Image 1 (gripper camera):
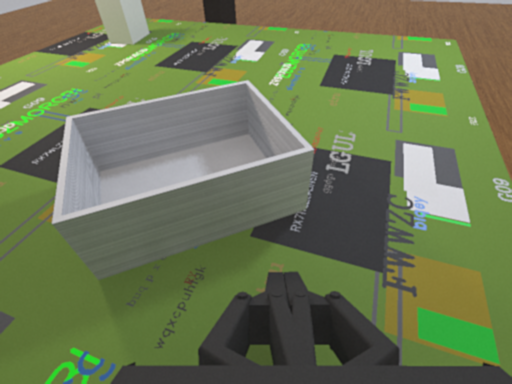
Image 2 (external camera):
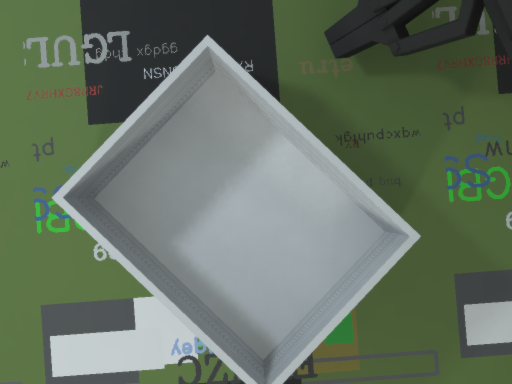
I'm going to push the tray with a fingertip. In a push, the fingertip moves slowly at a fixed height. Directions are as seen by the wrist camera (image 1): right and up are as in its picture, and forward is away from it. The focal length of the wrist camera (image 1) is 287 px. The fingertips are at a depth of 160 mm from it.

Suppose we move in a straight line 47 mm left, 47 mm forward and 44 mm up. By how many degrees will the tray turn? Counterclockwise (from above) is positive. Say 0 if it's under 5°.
0
